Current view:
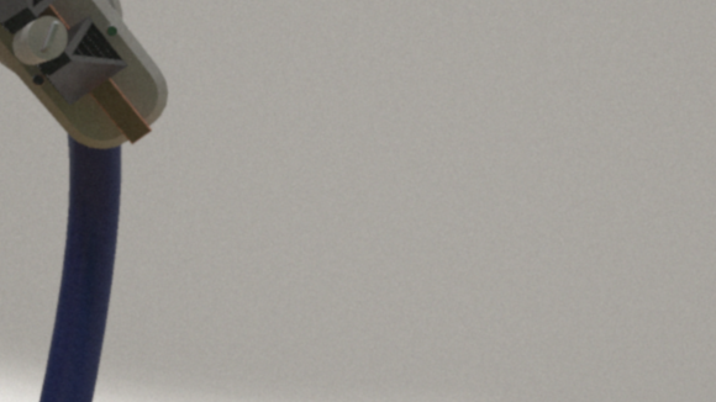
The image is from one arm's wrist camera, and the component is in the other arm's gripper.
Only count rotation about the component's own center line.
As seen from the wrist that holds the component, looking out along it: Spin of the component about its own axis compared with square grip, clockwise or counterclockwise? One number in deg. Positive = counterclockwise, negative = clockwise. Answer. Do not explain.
-31.3
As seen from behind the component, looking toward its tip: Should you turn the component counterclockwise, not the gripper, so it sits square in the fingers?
Yes
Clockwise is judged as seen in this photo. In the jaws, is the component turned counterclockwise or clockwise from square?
Counterclockwise
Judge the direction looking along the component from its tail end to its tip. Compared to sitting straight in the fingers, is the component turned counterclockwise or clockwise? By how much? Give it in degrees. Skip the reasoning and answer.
31.3° clockwise
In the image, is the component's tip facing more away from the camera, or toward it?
Toward
